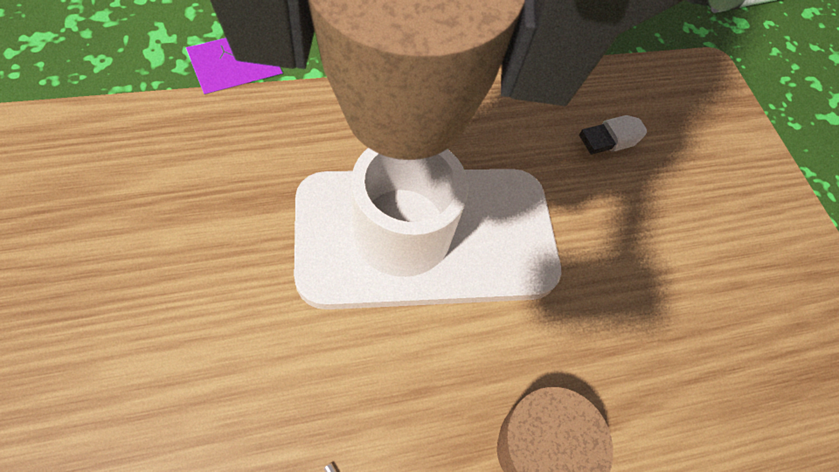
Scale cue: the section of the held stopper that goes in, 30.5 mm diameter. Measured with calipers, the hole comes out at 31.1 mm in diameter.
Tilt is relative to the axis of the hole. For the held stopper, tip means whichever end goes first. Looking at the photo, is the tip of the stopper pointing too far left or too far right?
It's pointing too far right.
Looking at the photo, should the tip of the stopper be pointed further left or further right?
It should be pointed further left.
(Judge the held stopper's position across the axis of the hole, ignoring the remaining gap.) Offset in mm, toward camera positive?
28.9 mm
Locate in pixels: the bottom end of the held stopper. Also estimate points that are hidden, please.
(406, 108)
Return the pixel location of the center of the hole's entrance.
(410, 181)
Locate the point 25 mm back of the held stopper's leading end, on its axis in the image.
(414, 2)
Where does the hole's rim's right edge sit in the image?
(455, 189)
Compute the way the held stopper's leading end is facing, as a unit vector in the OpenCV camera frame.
[-0.07, 0.44, 0.90]
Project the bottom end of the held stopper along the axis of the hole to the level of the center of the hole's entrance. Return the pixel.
(387, 256)
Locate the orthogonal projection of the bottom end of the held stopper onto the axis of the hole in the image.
(440, 12)
